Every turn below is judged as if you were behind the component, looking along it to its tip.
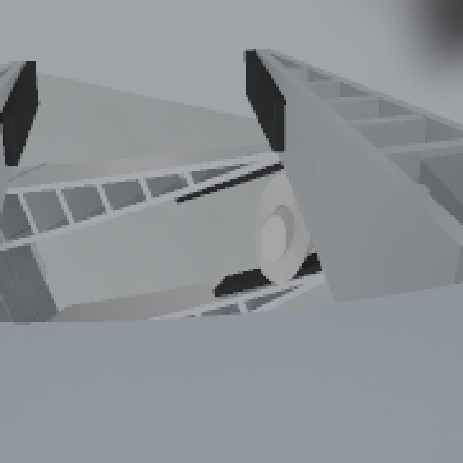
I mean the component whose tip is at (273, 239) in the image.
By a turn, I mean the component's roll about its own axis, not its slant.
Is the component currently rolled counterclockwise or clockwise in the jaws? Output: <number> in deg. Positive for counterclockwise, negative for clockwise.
+27

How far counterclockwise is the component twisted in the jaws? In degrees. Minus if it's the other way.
+27
